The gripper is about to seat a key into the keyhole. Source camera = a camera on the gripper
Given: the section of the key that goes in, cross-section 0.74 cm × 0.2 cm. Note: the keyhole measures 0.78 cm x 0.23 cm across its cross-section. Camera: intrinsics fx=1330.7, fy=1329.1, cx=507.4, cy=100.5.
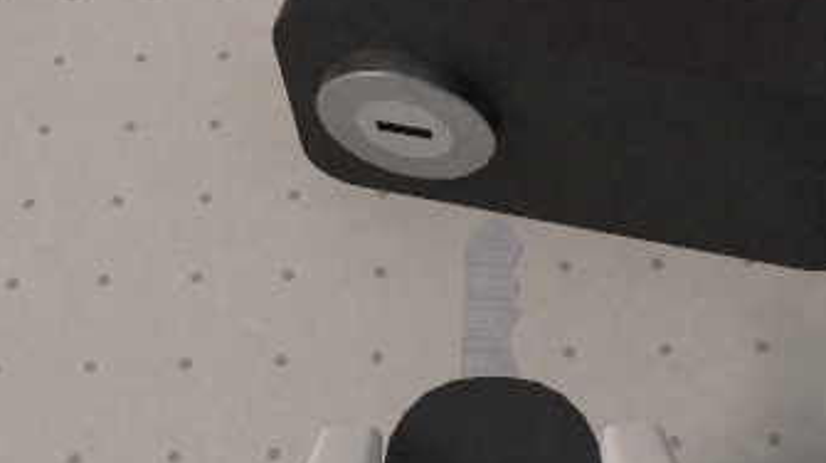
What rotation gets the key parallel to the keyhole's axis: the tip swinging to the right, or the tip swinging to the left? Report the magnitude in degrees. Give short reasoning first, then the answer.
Tip at (496,222)
20 mm back along its center line: (494,393)
If it were straight, that would be at (454,380)
The difference has a component of 43.1 px to the right
At about 9.17 px/mm, that's 43.1 / 9.17 = 4.7 mm
Its back end leans asin(4.7 / 20) = 14° that way, so its tip points to the left
Answer: right, 14°

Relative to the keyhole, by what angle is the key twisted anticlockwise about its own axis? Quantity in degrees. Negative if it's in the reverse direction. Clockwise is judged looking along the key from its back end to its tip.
-3

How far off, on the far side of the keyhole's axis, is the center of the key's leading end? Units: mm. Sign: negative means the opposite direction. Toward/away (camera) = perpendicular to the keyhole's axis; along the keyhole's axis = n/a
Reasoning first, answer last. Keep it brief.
Tip at (496,222), keyhole at (404,129)
Gap along the axis ≈ 19.0 mm
Pushed straight in, it lands at (531,91)
Its miss has a component of 72.7 px nearer to the camera
Scale that way ≈ 4.13 px/mm
Offset = 72.7 / 4.13 = 17.6 mm
Answer: -17.6

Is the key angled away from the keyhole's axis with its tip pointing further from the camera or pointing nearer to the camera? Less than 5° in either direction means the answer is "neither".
nearer
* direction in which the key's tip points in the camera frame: [0.01, -0.90, 0.43]
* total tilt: 15°
